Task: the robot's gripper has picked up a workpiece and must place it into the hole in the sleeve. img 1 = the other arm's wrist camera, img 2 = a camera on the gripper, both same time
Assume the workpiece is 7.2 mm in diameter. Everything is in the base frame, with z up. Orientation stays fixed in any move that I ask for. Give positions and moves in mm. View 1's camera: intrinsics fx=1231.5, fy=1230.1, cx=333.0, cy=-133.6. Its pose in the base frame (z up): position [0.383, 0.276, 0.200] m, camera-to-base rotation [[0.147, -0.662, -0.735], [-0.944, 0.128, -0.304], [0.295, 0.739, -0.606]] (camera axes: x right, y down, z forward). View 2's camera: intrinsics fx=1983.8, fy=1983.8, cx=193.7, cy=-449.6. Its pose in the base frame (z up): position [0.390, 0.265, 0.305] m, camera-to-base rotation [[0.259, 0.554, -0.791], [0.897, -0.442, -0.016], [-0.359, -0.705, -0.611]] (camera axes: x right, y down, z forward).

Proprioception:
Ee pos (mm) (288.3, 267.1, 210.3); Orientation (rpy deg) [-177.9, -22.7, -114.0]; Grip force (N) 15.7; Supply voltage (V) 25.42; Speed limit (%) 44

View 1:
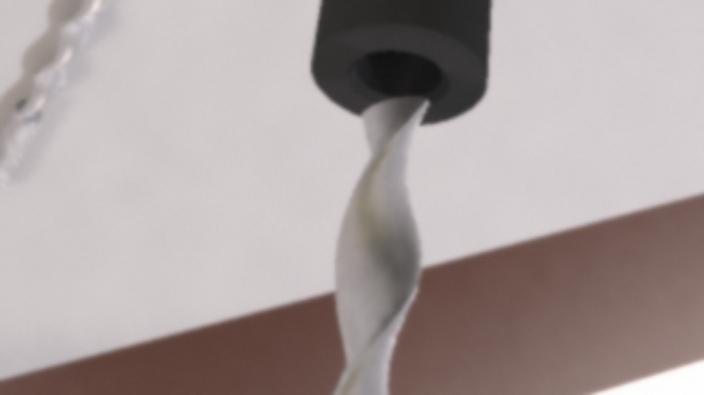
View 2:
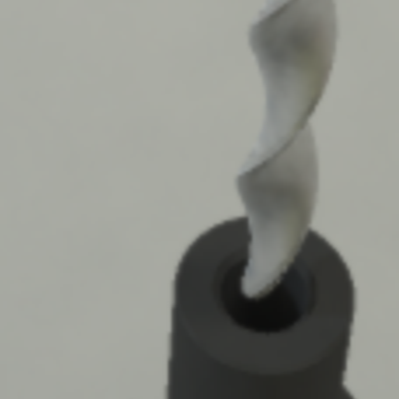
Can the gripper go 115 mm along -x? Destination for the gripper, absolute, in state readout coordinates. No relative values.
(173.3, 267.1, 210.3)
